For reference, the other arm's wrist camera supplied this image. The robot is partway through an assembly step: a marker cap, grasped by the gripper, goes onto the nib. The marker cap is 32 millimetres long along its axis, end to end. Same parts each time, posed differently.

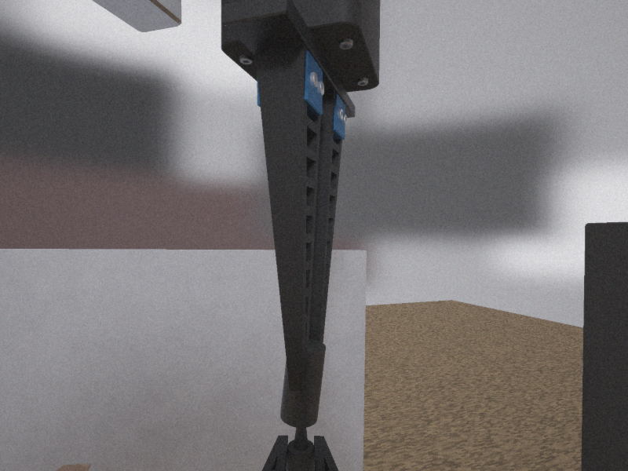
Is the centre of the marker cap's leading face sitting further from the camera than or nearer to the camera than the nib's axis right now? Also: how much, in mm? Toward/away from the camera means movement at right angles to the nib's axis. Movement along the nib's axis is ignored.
Nearer, 4.2 mm
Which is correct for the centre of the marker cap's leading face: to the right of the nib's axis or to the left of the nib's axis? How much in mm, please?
Left, 1.2 mm
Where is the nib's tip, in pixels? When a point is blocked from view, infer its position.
(301, 421)
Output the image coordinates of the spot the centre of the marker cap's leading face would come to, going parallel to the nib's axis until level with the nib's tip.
(298, 426)
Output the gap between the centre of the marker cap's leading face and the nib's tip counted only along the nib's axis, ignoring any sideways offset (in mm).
4.2 mm

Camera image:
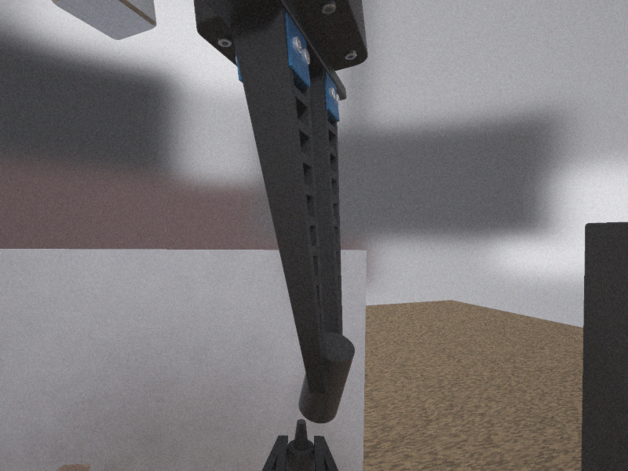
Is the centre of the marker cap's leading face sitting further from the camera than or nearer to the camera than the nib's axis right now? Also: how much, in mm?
Nearer, 10.7 mm
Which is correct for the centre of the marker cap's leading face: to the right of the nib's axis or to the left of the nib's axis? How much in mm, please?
Right, 6.8 mm
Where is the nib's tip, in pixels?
(301, 421)
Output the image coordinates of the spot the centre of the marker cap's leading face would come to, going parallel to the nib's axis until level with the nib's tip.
(317, 435)
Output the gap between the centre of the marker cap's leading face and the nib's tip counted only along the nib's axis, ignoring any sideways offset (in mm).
12.1 mm

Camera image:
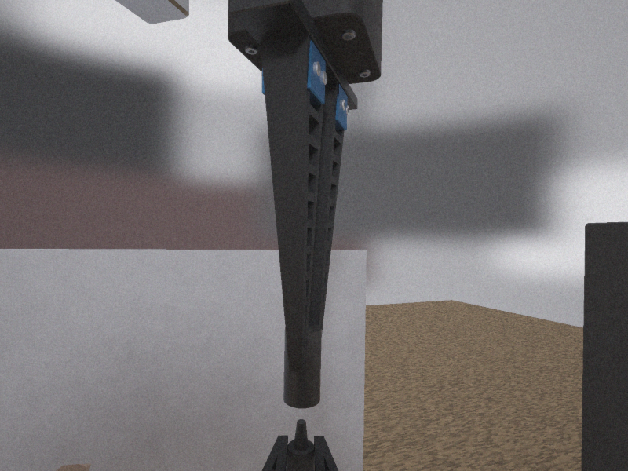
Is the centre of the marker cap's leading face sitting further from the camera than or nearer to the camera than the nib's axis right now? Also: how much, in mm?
0.0 mm
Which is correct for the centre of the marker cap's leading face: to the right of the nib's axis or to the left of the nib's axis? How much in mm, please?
0.0 mm
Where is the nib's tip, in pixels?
(301, 421)
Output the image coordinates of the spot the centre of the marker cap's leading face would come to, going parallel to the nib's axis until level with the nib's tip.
(301, 421)
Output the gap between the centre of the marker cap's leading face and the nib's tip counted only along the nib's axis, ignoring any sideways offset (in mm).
9.7 mm

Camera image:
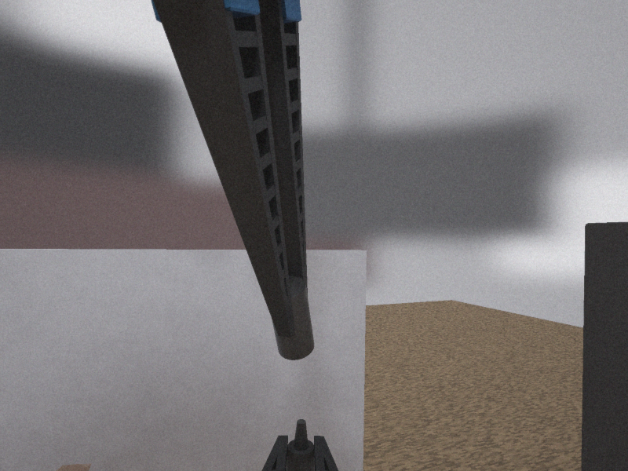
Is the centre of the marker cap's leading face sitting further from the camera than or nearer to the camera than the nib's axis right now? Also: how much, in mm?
Further, 1.3 mm
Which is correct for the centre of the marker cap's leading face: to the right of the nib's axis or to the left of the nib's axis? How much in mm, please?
Left, 2.9 mm
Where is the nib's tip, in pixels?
(301, 421)
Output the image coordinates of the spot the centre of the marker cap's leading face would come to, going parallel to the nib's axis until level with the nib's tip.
(294, 419)
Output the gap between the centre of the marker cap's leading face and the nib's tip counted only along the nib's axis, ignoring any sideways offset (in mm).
32.8 mm

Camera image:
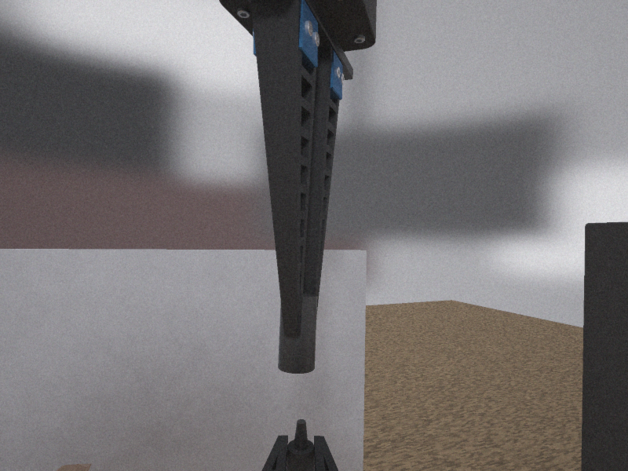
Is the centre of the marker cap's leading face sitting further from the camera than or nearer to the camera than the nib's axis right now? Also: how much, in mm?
Further, 0.3 mm
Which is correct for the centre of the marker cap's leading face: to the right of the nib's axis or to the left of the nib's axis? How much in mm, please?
Left, 2.7 mm
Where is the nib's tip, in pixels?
(301, 421)
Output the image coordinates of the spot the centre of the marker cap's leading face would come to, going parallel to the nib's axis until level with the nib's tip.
(295, 421)
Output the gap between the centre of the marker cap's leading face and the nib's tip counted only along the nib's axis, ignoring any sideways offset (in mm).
23.7 mm
